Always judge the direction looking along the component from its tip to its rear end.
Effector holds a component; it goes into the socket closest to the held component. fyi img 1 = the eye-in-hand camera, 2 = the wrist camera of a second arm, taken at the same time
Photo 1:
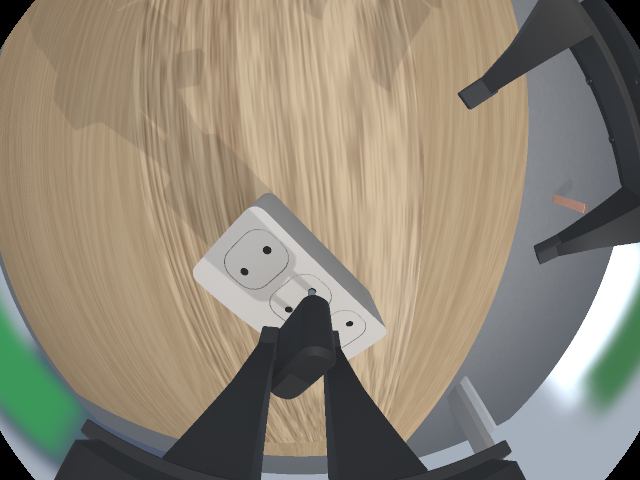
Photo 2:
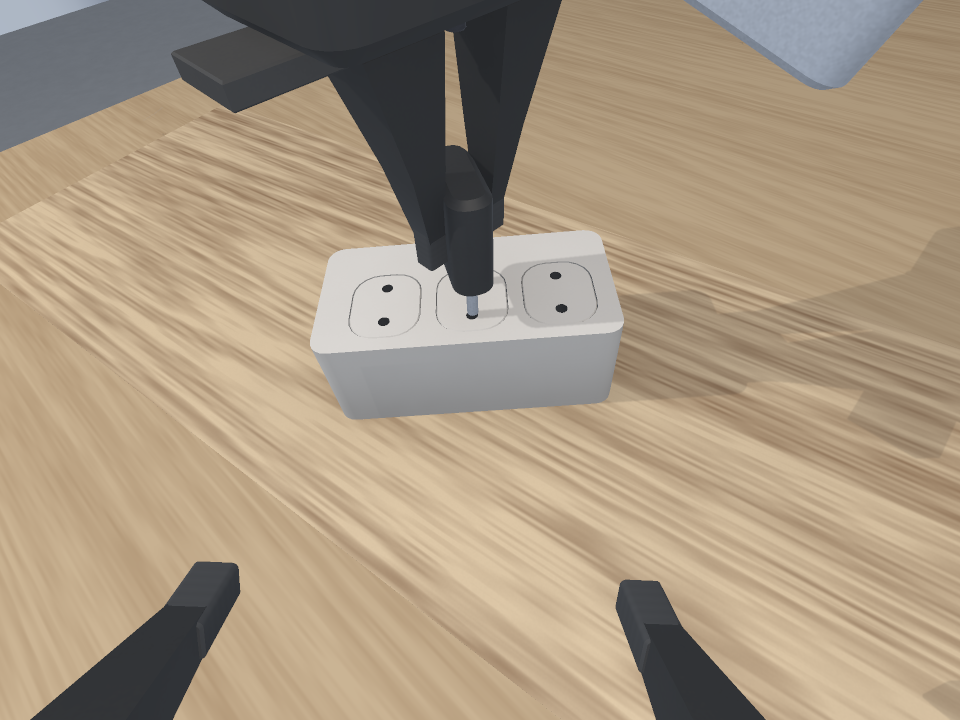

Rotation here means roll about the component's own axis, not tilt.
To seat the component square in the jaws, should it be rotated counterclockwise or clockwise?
Clockwise

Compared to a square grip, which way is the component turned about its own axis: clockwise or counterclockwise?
Counterclockwise
